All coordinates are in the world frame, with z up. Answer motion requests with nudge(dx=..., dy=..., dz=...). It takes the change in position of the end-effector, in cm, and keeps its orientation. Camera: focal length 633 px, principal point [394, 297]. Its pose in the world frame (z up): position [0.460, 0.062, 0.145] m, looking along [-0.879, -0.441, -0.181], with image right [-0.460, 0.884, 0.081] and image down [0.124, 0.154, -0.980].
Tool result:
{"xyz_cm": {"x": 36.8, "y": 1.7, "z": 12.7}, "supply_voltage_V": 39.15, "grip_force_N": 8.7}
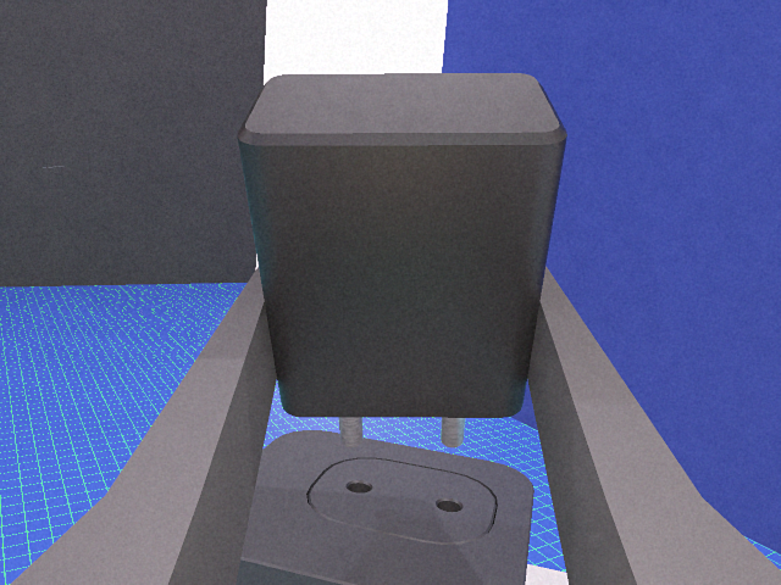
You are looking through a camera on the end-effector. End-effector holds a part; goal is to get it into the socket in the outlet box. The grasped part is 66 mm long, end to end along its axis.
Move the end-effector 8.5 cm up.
nudge(dx=0.0, dy=0.0, dz=8.5)
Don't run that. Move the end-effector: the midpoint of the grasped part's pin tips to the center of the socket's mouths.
nudge(dx=-0.6, dy=-0.2, dz=-1.5)
